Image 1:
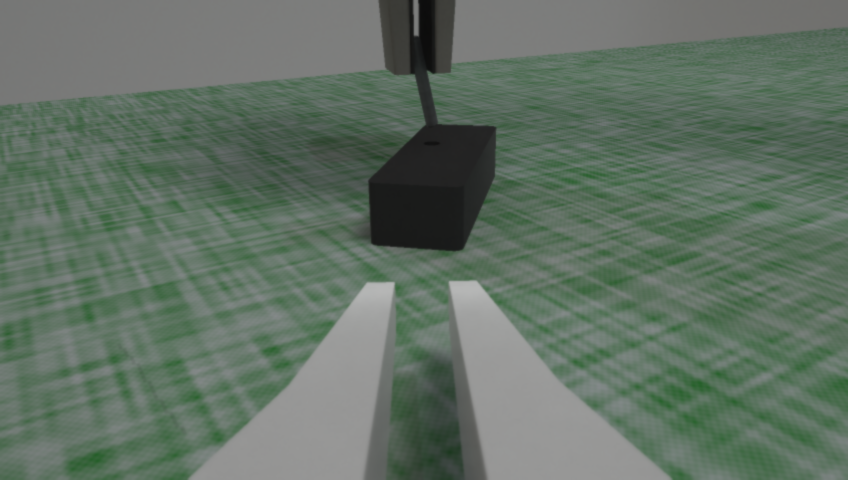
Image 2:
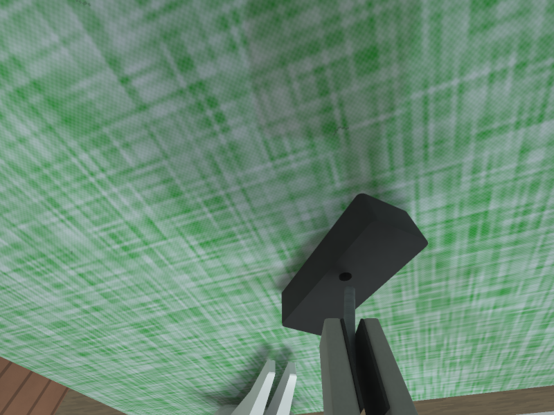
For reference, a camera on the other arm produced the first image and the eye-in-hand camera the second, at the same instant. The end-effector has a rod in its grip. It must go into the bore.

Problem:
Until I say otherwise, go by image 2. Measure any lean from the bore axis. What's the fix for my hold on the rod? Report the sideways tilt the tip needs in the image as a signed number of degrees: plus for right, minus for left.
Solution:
-14°
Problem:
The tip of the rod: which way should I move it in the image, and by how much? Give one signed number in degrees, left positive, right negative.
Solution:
14°
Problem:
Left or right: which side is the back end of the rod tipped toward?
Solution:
Left
